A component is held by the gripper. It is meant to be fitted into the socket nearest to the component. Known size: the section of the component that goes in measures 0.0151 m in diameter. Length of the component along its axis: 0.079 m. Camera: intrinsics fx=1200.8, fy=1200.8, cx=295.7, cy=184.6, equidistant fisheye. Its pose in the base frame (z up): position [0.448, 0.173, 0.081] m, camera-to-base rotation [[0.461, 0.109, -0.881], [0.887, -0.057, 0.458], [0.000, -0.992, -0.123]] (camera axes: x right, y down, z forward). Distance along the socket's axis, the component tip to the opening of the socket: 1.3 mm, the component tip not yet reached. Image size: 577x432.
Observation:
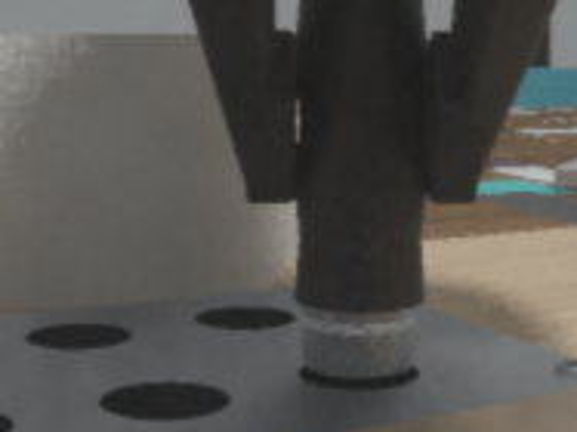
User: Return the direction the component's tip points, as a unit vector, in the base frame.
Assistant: [0.00, 0.00, -1.00]

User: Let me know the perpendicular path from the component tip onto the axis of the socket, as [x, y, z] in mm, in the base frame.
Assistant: [0.0, 0.0, 0.0]

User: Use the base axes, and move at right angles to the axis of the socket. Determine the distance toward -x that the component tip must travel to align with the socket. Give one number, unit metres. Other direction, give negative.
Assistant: 0.000

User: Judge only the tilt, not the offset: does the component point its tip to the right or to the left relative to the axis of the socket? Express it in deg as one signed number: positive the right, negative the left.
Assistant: 0

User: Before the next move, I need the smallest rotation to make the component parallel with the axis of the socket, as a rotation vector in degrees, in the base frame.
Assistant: [0, 0, 0]

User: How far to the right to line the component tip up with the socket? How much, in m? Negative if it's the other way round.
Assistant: 0.000

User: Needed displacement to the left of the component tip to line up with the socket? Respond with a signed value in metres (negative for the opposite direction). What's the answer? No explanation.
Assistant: 0.000

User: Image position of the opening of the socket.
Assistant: (358, 372)

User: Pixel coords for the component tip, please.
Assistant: (359, 363)

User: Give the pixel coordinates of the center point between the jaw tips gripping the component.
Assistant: (359, 164)

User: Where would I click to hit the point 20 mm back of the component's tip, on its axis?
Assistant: (360, 215)

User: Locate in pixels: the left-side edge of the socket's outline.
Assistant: (297, 371)

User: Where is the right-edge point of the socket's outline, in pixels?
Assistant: (419, 372)

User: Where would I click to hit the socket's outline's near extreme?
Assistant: (358, 390)

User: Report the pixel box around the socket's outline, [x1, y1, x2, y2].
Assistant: [298, 356, 419, 390]

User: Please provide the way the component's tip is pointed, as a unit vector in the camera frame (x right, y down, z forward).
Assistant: [0.00, 0.99, 0.12]

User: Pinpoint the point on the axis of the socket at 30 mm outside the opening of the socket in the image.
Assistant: (360, 149)

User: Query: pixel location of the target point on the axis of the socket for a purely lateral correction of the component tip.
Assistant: (359, 363)

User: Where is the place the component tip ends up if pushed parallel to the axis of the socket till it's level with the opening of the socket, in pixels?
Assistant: (358, 372)

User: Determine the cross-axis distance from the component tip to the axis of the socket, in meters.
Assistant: 0.000
